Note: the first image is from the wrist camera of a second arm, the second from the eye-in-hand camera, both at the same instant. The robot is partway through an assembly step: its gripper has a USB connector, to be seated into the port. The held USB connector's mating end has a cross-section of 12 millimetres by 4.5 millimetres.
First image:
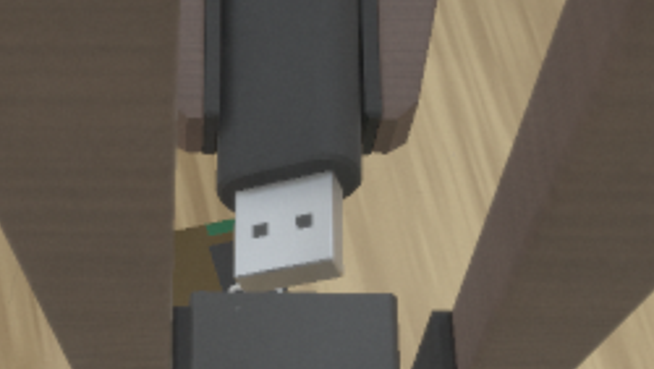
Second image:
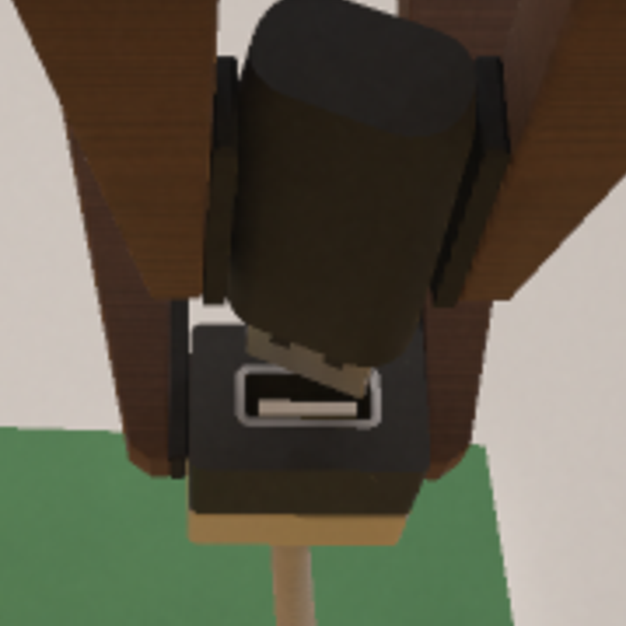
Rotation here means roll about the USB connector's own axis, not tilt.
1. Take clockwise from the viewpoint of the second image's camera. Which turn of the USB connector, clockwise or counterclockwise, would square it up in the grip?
counterclockwise
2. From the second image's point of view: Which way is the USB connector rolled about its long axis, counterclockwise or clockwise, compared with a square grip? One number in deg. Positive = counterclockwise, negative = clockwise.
-24
